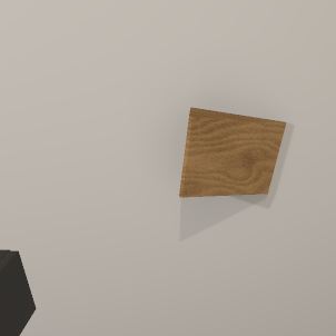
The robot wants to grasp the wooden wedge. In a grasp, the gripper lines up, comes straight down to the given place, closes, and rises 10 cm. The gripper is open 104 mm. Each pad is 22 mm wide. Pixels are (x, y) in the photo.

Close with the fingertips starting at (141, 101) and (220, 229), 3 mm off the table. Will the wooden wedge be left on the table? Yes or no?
Yes
